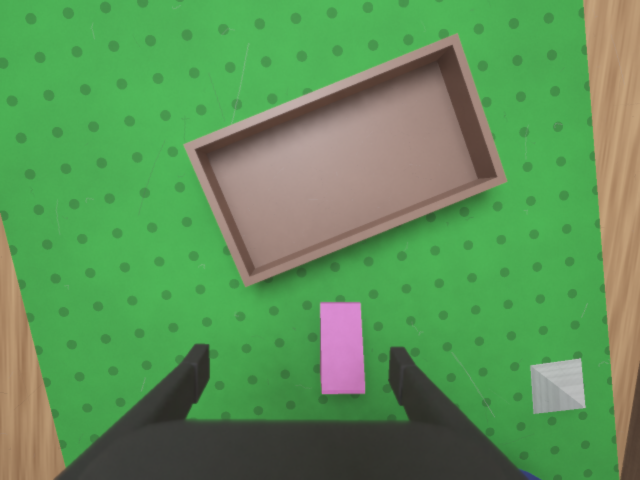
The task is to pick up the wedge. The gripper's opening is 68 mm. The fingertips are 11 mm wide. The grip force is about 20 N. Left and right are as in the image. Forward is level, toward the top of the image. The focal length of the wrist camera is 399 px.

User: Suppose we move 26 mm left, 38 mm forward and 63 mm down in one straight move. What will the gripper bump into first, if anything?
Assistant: The tray

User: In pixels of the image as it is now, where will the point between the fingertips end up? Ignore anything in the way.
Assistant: (251, 244)
